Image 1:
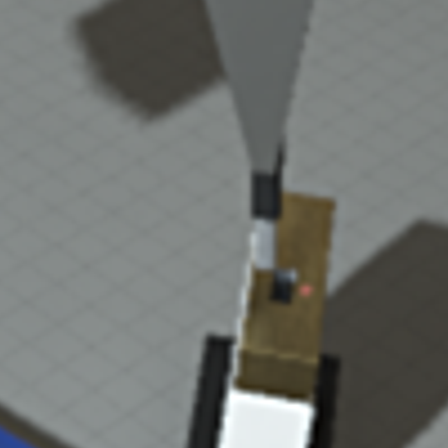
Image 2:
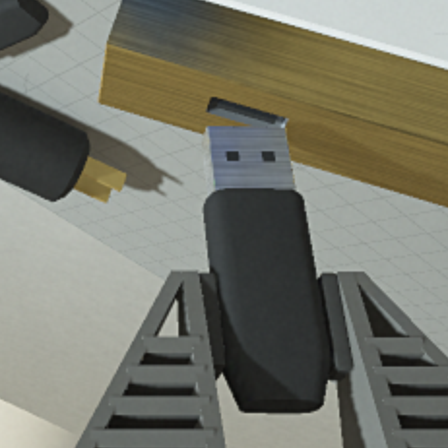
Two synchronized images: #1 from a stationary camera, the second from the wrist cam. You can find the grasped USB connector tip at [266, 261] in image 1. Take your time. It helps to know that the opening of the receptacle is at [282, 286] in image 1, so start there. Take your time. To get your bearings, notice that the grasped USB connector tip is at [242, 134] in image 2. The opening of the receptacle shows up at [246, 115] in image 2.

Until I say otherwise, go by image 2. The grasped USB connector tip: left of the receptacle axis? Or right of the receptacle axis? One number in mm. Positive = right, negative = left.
0
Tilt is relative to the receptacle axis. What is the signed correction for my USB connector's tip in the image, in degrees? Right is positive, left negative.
19°
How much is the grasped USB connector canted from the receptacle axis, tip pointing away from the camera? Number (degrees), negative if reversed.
7
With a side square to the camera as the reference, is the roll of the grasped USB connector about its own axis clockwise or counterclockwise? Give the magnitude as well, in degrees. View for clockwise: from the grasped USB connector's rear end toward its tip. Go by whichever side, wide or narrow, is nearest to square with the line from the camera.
17° clockwise
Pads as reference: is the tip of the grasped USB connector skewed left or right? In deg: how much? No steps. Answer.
0°
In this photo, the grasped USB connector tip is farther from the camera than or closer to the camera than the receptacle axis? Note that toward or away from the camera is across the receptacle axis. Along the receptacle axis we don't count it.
Closer
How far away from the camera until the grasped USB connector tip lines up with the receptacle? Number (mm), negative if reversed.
5
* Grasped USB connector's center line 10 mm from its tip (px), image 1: [266, 220]
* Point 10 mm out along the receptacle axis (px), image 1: [288, 252]
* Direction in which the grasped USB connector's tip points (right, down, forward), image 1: [0.02, 0.98, 0.20]
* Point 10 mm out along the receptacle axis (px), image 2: [231, 168]
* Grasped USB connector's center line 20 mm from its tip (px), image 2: [258, 248]
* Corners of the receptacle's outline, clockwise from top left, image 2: [211, 95], [289, 118], [280, 134], [205, 112]
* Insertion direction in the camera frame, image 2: [0.31, -0.89, 0.34]
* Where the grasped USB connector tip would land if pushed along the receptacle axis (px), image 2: [252, 100]
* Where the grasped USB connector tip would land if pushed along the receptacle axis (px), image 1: [262, 283]
